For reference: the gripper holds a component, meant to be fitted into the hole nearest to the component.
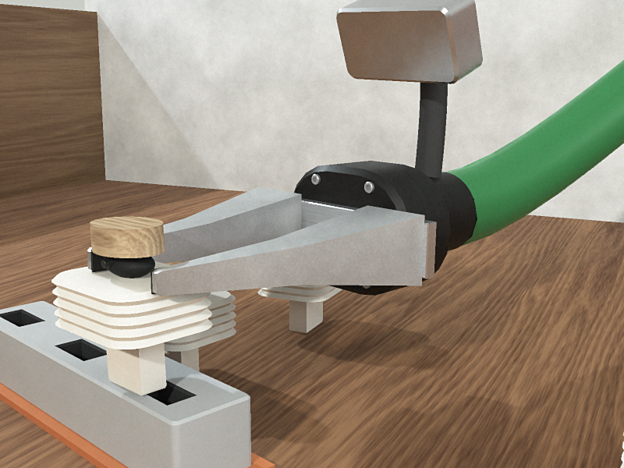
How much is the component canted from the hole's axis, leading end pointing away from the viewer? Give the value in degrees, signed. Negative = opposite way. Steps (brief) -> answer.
Leading end at (137, 384)
50 mm back along its center line: (128, 260)
If it were straight, that would be at (131, 261)
The difference has a component of 1.0 px away from the viewer
At about 0.62 px/mm, that's 1.0 / 0.62 = 1.6 mm
Its rear end leans asin(1.6 / 50) = 2° that way, so its leading end points toward the viewer
Answer: -2
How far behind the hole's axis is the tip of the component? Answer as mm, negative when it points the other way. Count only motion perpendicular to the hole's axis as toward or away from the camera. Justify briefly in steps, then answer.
Leading end at (137, 384), hole at (162, 390)
Gap along the axis ≈ 0.6 mm
Pushed straight in, it lands at (137, 385)
Its miss has a component of 6.4 px away from the viewer
Scale that way ≈ 1.0 px/mm
Offset = 6.4 / 1.0 = 6.4 mm
Answer: 6.4
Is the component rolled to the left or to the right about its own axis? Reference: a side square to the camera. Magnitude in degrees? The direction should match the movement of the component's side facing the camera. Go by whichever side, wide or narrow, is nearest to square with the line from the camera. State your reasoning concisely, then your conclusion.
Across its leading end, its midline runs from (125, 388) to (148, 380)
Square to the camera, that would run from (123, 385) to (151, 382)
So it's rolled about 31° to the right
Answer: 31° right
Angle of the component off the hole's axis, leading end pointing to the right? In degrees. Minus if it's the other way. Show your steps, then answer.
Leading end at (137, 384)
50 mm back along its center line: (128, 260)
If it were straight, that would be at (131, 261)
The difference has a component of 2.8 px to the left
At about 2.69 px/mm, that's 2.8 / 2.69 = 1.0 mm
Its rear end leans asin(1.0 / 50) = 1° that way, so its leading end points to the right
Answer: 1
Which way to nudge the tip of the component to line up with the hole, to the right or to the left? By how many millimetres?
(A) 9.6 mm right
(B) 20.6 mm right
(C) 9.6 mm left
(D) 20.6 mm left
A
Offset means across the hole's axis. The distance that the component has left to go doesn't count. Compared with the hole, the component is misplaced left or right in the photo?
Left
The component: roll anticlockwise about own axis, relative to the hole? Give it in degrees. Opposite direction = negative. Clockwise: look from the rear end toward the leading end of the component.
0
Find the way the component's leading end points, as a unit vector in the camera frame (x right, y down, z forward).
[0.02, 0.98, 0.18]
